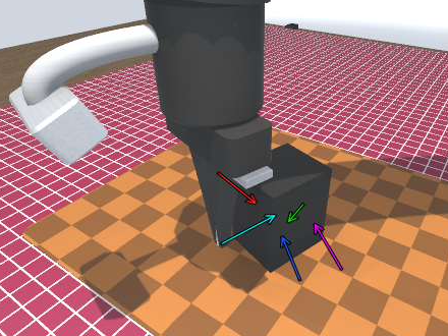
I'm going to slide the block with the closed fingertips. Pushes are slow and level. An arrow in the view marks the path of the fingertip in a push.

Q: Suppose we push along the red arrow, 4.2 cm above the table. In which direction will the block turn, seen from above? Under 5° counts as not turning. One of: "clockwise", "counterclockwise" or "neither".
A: counterclockwise

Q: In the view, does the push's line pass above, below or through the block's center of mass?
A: Below it

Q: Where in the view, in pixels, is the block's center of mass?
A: [279, 205]

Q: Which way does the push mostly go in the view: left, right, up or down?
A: right
